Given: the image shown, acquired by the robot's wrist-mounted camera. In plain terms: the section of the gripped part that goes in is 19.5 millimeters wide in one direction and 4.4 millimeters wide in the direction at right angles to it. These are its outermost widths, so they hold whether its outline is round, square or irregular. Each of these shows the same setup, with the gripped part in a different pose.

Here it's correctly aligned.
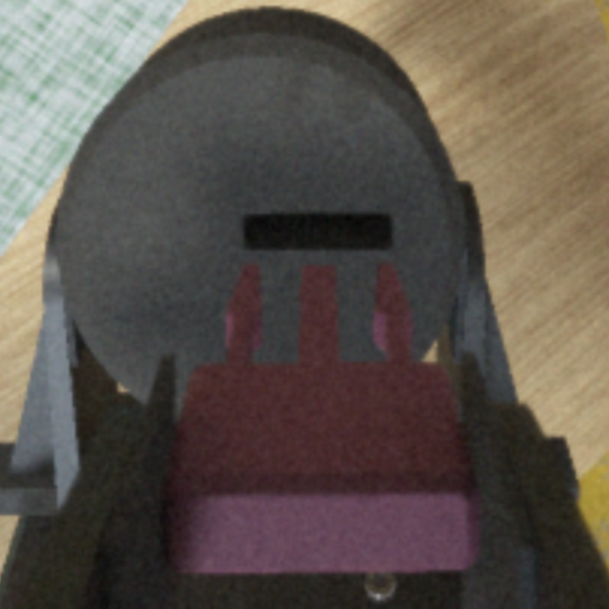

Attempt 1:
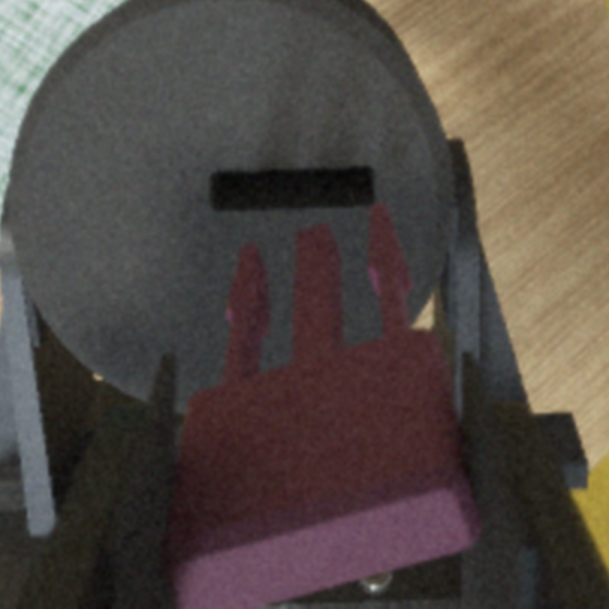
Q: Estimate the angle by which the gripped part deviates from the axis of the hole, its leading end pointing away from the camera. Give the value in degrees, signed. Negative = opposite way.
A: -10
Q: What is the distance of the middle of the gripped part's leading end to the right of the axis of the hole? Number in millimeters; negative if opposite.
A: 3
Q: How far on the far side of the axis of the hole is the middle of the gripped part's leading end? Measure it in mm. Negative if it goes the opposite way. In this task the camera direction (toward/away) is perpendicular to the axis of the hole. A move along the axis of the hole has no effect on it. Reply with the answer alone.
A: 4
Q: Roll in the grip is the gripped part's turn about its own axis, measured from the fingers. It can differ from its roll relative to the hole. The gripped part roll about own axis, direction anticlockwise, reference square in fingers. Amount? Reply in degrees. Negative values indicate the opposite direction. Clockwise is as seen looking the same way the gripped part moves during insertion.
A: 18
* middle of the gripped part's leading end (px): (318, 240)
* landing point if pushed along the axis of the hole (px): (318, 221)

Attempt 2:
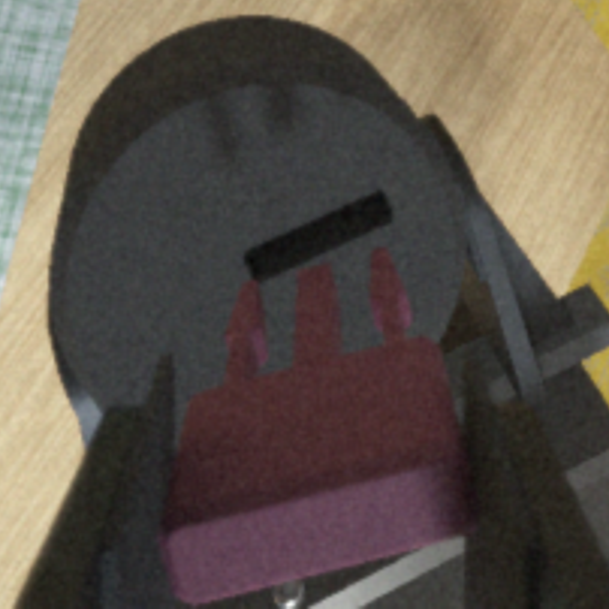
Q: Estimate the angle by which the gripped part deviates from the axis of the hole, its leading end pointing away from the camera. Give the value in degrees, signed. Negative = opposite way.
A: 8
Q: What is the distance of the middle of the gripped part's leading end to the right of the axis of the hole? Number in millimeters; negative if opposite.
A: -2
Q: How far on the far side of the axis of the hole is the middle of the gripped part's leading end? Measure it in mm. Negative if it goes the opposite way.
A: -2
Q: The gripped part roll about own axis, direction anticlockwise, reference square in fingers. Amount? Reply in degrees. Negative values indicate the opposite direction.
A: 14
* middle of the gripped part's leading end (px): (318, 282)
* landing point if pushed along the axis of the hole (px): (300, 232)

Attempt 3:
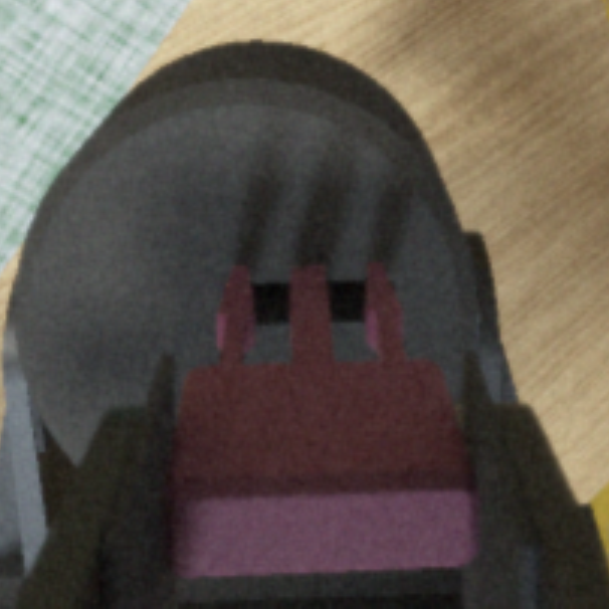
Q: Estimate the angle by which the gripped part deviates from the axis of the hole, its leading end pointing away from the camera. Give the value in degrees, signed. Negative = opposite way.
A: 0
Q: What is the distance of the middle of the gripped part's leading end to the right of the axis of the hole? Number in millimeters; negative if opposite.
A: 0
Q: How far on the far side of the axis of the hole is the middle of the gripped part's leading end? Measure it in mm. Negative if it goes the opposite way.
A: -3
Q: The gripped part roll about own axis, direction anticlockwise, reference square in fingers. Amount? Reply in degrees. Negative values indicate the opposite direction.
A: 0
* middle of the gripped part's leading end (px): (307, 282)
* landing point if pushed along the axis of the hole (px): (307, 280)
